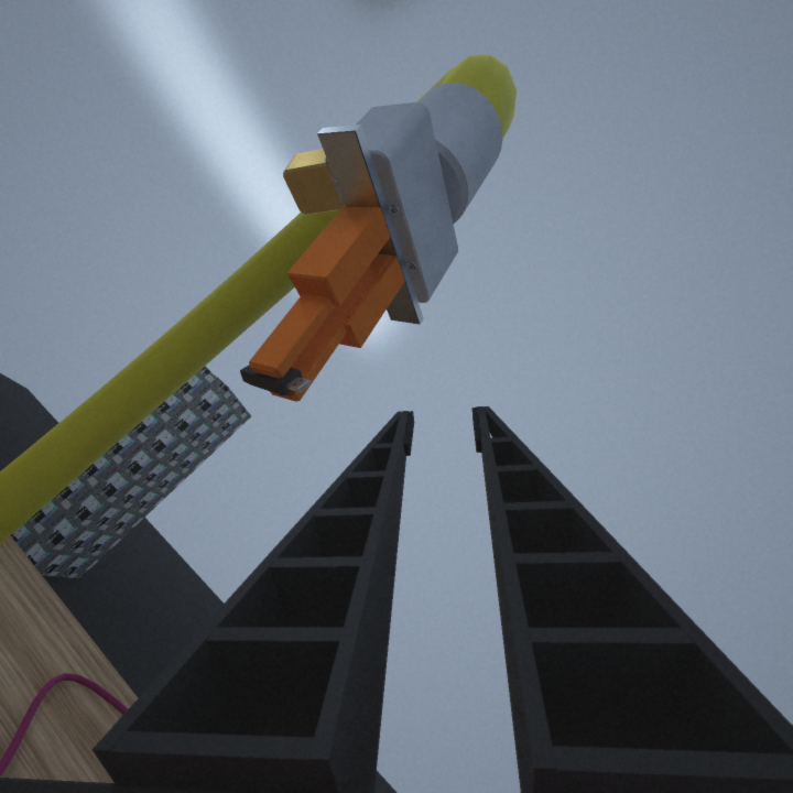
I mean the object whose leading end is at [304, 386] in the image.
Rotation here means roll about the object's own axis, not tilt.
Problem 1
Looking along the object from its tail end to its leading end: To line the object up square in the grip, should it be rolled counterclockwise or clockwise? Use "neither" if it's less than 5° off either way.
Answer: Clockwise

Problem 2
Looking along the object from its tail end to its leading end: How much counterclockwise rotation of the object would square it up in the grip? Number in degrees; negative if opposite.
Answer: -20.2
